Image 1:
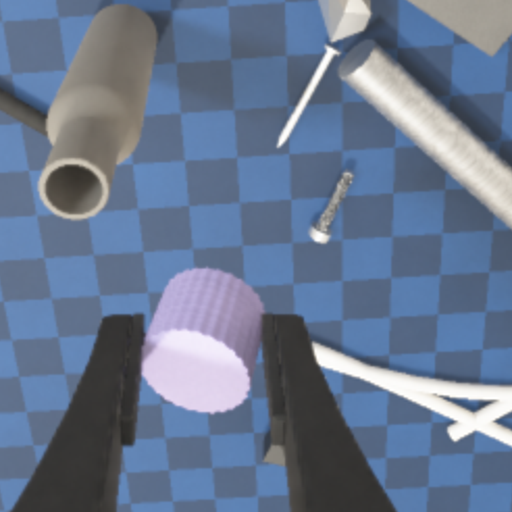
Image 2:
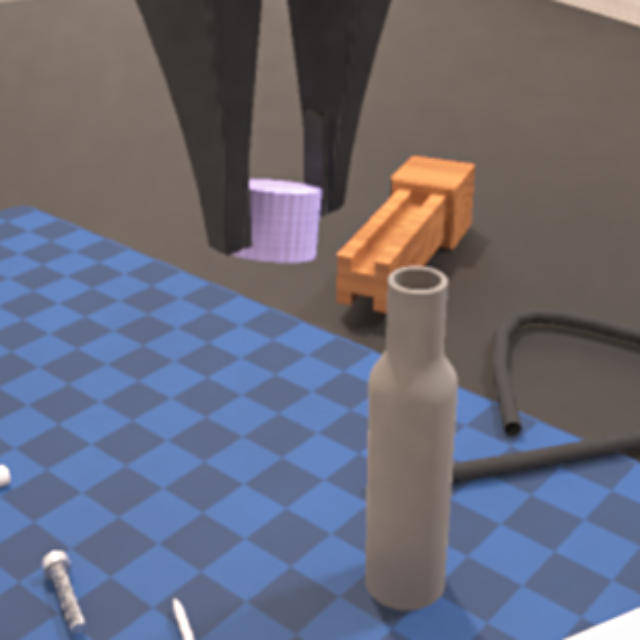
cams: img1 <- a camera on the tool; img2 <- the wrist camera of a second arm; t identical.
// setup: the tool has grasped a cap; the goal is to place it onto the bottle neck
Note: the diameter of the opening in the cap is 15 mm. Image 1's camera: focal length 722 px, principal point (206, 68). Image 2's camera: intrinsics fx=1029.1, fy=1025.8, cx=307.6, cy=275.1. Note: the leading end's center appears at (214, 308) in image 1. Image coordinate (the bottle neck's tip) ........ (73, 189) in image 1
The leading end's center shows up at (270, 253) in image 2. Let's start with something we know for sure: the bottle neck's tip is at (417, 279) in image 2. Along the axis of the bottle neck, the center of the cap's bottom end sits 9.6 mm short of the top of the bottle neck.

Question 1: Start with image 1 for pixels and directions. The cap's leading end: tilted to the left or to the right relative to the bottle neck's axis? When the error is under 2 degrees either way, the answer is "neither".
right
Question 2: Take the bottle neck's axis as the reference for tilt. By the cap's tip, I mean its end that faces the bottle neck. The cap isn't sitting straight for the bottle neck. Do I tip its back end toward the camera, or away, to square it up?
Toward
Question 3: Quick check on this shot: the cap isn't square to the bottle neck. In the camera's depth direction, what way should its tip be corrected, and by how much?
Away from the camera, 9°
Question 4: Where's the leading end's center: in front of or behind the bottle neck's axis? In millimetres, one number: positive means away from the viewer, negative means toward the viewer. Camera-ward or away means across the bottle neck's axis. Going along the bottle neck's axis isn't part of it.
+17
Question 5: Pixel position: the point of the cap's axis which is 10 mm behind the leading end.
(201, 348)
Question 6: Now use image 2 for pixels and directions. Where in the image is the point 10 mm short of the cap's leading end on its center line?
(273, 210)
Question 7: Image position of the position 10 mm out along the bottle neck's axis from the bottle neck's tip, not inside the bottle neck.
(419, 241)
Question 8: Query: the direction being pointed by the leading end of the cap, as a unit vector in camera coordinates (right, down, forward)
[-0.09, 0.97, 0.21]
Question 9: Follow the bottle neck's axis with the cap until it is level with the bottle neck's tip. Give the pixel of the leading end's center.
(271, 289)
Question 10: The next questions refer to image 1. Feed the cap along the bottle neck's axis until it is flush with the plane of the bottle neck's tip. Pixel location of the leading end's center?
(213, 277)
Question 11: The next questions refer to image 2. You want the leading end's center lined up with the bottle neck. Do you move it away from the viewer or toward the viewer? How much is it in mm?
away, 6 mm
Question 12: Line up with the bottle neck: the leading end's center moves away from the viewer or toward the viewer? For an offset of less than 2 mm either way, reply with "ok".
away
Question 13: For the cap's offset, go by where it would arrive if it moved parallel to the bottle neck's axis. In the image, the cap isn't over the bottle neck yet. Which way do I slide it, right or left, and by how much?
Right, 35 mm
